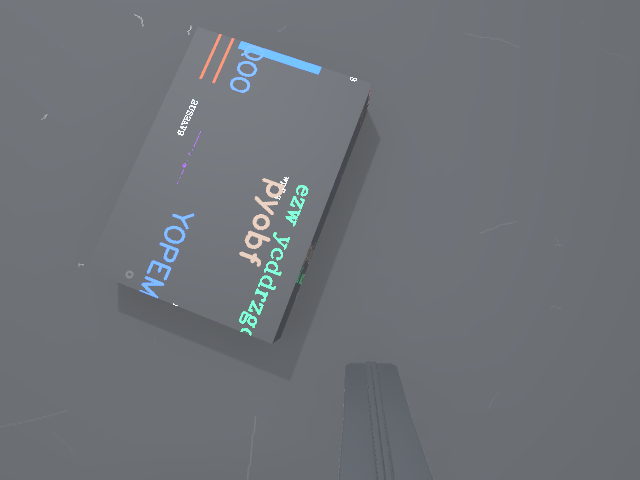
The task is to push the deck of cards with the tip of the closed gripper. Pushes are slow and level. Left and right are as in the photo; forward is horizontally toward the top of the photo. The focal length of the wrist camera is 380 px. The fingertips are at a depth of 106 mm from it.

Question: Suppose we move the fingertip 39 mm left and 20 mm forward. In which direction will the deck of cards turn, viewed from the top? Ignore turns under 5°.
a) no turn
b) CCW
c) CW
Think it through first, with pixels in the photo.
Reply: The push goes from (370, 370) to (235, 297).
In the photo, it goes mostly left.
The center of mass is at (239, 182). Projected to the push's height, it's at (236, 179).
The push's line passes below the center of mass.
Pushing left, below the center of mass, turns it clockwise.
Answer: c
